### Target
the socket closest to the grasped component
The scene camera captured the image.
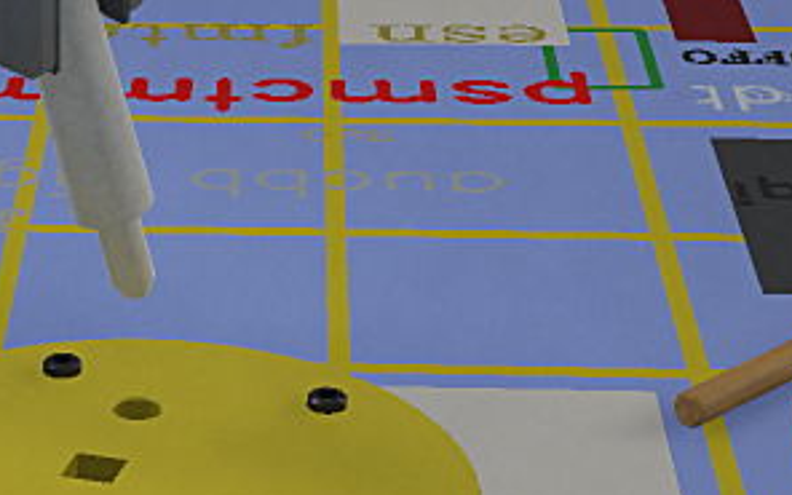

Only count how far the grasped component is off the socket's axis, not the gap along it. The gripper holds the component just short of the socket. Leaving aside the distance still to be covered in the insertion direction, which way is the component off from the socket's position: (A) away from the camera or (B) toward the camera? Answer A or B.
B
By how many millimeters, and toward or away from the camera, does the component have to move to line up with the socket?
3.5 mm away from the camera.
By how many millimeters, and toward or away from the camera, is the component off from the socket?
3.5 mm toward the camera.
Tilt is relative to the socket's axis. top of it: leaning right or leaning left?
left
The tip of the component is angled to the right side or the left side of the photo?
It is angled to the right side.
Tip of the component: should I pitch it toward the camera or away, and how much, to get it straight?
Toward, 6.7°
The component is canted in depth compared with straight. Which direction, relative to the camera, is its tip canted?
Away from the camera
